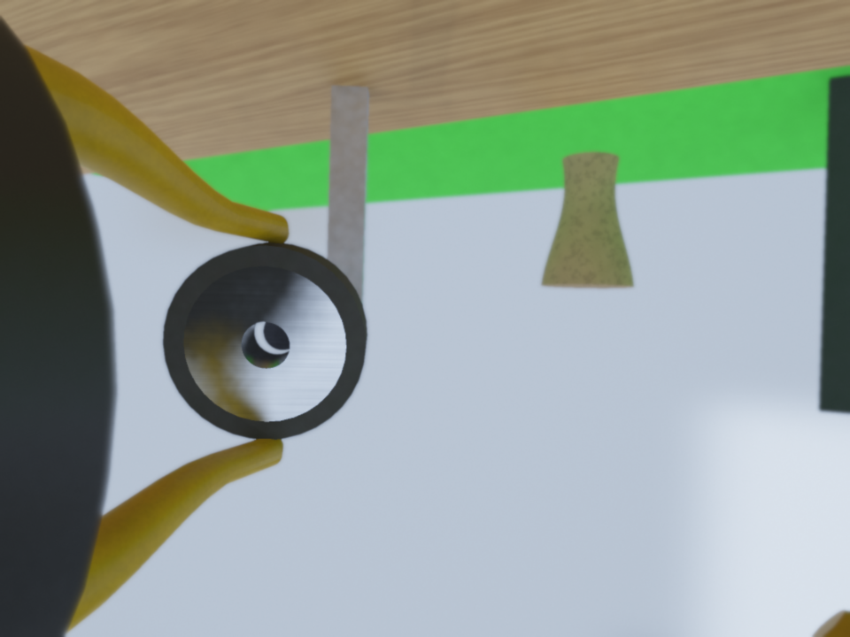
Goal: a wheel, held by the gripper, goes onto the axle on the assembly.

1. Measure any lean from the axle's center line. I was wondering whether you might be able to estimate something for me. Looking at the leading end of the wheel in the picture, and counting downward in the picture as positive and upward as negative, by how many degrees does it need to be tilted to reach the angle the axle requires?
+10°
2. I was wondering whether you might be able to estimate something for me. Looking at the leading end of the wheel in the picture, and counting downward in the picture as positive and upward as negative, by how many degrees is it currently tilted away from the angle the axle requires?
-10°
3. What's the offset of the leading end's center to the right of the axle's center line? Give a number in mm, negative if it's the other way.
+0.3
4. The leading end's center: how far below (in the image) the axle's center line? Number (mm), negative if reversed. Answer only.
0.0
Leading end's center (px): [277, 332]
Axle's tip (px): [282, 331]
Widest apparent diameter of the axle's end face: 39 px
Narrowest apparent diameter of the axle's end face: 38 px
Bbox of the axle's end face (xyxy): [263, 312, 301, 350]
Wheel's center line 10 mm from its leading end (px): [268, 342]
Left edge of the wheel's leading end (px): [184, 333]
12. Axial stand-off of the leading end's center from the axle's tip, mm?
Unclear from nearly end-on: roughly 5 to 21 mm. A side view would help.
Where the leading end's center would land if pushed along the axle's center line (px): [283, 331]
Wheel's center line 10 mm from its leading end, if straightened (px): [266, 334]
